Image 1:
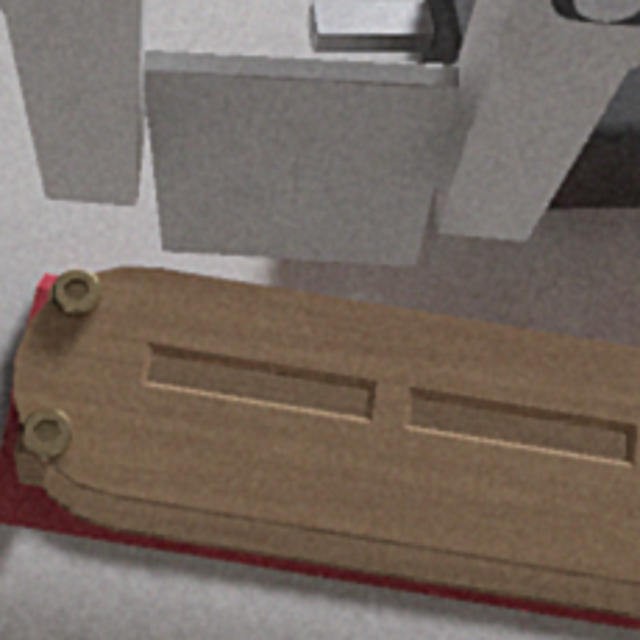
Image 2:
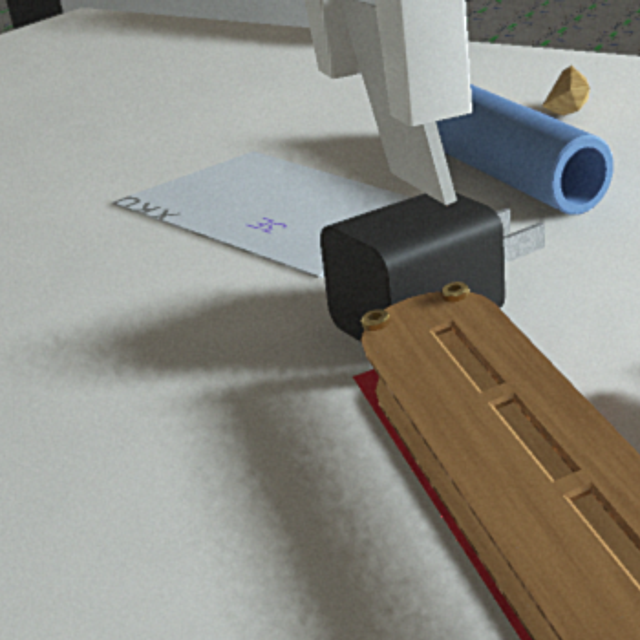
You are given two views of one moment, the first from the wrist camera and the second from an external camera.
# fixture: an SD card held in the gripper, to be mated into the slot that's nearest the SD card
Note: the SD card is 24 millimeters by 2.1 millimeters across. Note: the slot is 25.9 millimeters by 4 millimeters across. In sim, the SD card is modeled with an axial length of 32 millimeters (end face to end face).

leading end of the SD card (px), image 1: [288, 250]
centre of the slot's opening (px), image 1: [259, 382]
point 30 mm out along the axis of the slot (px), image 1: [285, 268]
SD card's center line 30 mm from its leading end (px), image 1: [299, 81]
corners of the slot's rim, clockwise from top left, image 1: [152, 348], [370, 385], [366, 416], [147, 379]
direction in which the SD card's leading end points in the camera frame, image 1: [0.01, 0.35, 0.94]
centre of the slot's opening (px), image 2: [465, 354]
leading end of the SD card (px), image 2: [422, 187]
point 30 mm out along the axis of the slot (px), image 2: [434, 215]
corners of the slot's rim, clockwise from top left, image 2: [432, 329], [450, 323], [500, 381], [481, 389]
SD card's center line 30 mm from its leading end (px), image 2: [373, 13]
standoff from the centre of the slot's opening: 35.8 mm
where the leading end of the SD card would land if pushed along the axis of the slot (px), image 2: [460, 355]
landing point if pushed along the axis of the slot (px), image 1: [256, 389]
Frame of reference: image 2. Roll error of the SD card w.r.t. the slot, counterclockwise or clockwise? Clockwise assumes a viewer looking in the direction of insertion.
counterclockwise
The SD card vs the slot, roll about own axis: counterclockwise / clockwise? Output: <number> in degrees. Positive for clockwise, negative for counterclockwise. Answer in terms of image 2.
-5
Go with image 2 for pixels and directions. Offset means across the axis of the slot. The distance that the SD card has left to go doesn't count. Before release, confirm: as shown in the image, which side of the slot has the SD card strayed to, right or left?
Left
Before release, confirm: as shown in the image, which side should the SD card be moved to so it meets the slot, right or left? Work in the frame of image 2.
Right
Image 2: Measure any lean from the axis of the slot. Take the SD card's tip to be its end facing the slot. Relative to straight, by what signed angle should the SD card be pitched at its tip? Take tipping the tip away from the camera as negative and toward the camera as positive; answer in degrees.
-3°
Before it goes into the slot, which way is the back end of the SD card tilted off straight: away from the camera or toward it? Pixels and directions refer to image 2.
The back end is tilted 3° away from the camera.
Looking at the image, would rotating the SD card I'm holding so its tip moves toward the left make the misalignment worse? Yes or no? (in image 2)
No
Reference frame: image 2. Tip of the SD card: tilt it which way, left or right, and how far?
3° to the left
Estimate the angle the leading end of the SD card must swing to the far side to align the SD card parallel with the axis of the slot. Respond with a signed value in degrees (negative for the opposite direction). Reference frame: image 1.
-2
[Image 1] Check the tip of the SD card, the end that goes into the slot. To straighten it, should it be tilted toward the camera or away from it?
Toward the camera
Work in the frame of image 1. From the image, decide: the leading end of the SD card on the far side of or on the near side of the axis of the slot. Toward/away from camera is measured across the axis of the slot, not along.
near side
